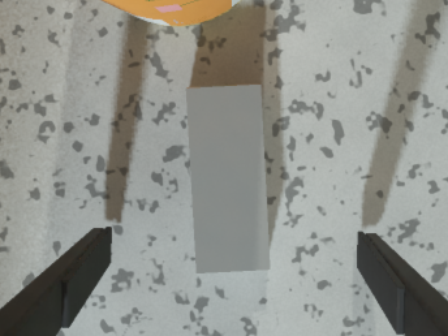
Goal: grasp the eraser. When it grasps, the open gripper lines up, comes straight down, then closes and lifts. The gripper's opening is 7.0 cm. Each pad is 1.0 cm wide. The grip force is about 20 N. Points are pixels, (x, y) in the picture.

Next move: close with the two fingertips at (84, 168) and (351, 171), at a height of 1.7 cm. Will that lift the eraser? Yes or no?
No
